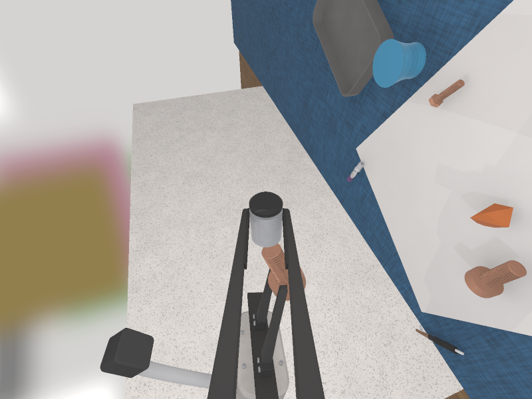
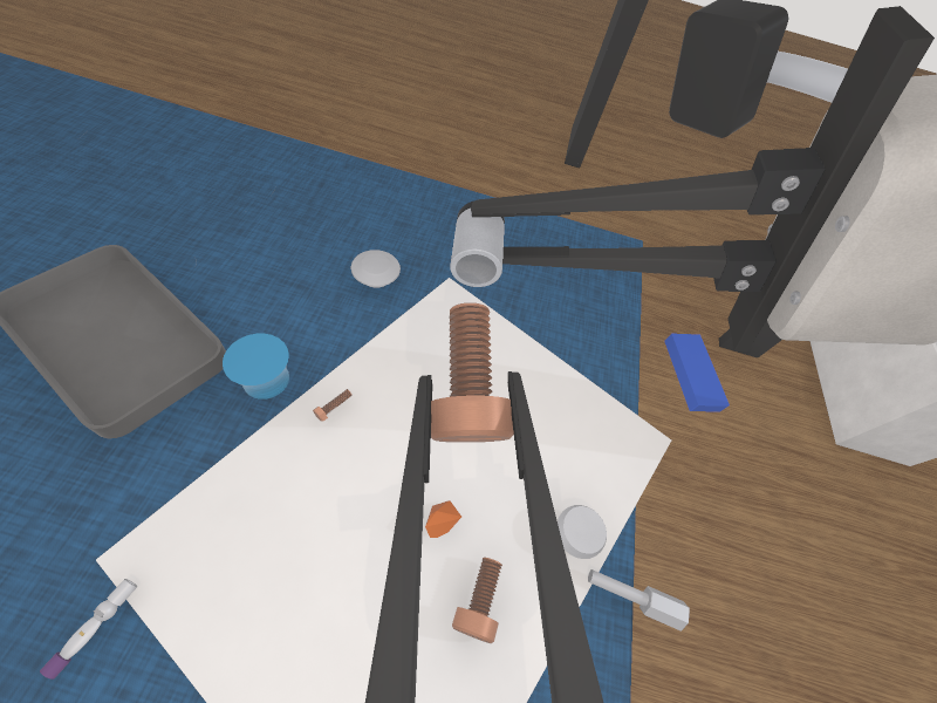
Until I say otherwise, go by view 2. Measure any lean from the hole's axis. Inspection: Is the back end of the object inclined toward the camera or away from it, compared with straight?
The back end is inclined 18.1° away from the camera.
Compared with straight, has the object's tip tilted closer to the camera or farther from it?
Closer to the camera.
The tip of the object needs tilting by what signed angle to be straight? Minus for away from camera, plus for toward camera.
-18.1°
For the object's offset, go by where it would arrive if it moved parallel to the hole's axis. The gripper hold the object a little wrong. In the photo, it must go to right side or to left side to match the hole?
Right side
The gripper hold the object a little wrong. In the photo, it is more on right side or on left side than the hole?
Left side
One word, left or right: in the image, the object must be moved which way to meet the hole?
right
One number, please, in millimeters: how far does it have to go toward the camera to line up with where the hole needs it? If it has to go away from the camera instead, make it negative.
+3.5 mm
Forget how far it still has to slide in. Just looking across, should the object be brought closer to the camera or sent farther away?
closer
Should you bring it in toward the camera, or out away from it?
In toward the camera
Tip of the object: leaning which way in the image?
Left
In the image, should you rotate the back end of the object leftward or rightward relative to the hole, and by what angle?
Leftward, 6.3°
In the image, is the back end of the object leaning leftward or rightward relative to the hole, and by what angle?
Rightward, 6.3°
